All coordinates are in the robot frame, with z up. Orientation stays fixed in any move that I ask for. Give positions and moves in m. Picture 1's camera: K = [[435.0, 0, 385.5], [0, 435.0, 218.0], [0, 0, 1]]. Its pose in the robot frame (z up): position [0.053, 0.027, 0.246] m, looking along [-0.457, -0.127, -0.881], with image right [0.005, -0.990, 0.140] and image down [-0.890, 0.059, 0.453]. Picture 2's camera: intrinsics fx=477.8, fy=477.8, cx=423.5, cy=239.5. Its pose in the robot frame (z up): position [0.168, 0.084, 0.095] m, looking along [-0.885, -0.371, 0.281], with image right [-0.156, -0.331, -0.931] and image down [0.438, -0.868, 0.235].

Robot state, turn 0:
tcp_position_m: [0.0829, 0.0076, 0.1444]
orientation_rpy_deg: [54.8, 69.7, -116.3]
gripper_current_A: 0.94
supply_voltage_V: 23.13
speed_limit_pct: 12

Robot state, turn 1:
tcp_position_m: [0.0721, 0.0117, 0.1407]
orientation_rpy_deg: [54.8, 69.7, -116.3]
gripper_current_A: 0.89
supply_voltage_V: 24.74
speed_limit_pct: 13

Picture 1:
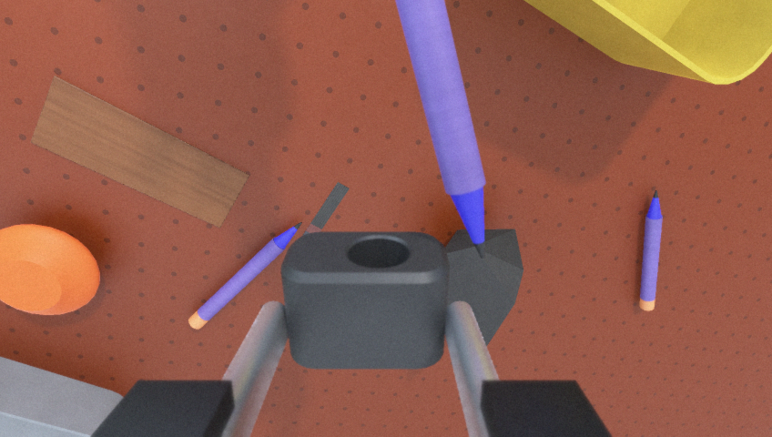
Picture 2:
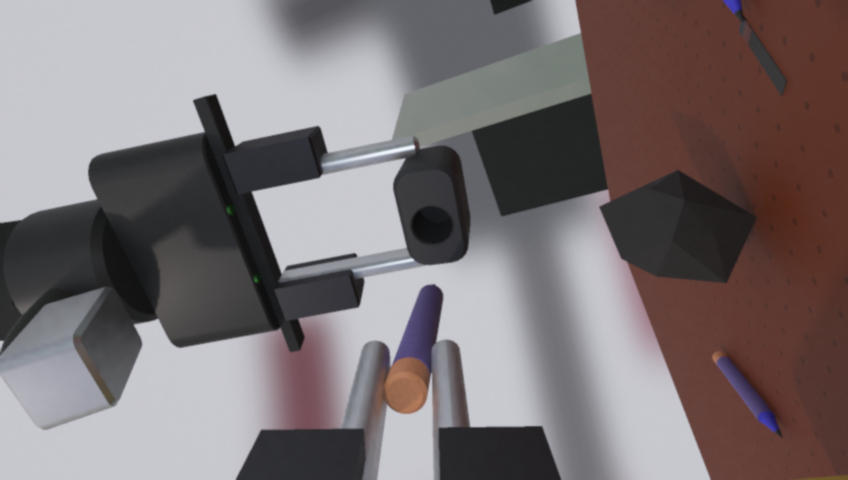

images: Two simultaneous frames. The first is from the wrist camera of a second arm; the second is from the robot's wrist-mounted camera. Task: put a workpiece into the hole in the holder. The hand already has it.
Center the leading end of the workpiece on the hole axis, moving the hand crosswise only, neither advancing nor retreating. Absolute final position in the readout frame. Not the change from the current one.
[0.0718, 0.0382, 0.1325]

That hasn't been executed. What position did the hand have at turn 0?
[0.0829, 0.0076, 0.1444]

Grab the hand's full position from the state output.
[0.0721, 0.0117, 0.1407]
